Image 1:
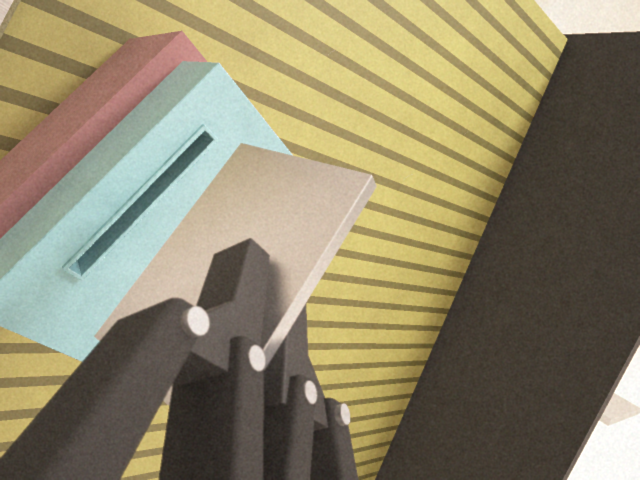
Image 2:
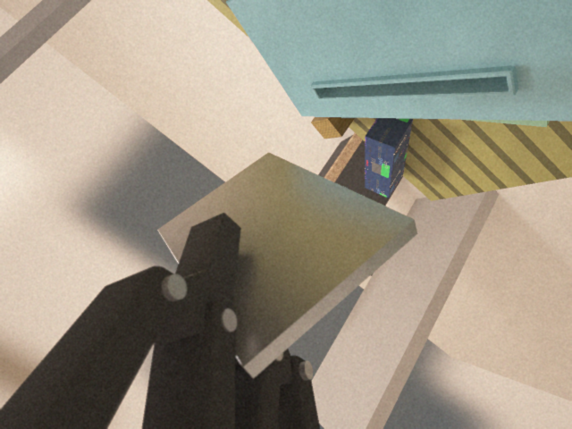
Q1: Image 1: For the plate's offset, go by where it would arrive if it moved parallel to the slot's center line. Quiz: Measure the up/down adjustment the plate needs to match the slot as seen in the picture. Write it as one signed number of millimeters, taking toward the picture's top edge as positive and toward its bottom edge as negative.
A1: -1 mm
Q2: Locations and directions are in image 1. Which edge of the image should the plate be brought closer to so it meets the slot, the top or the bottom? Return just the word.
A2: bottom
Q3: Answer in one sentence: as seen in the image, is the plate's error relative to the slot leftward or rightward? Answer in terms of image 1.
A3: Its error is rightward.
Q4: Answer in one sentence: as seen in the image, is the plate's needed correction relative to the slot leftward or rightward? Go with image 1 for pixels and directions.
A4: Its needed correction is leftward.
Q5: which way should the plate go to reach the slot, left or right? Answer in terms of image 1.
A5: left
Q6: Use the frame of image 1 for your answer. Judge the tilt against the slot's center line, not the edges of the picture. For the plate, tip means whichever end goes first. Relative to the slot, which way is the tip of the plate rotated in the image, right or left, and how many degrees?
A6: Left, 17 degrees
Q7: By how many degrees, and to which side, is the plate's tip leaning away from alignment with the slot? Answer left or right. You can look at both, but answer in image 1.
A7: 17 degrees, left
